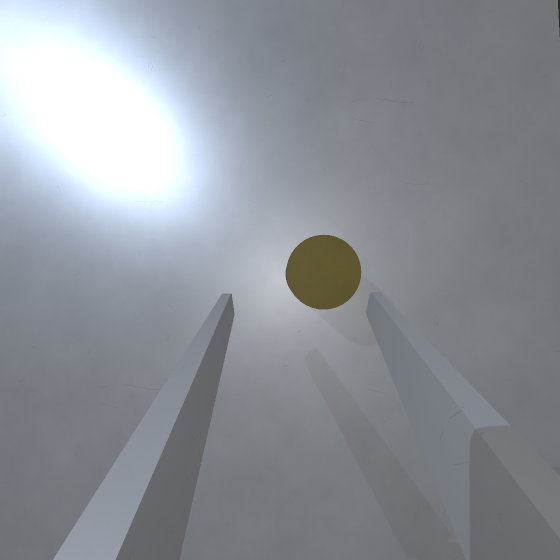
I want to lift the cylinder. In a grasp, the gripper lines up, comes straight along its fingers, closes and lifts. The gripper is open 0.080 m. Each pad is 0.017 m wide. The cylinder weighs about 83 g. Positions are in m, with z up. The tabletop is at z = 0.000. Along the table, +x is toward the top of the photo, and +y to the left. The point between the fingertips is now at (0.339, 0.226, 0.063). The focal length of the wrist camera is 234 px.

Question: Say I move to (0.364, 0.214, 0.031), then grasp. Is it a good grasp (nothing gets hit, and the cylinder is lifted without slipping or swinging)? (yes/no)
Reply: yes

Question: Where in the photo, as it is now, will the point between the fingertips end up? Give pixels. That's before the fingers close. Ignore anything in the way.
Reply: (313, 264)
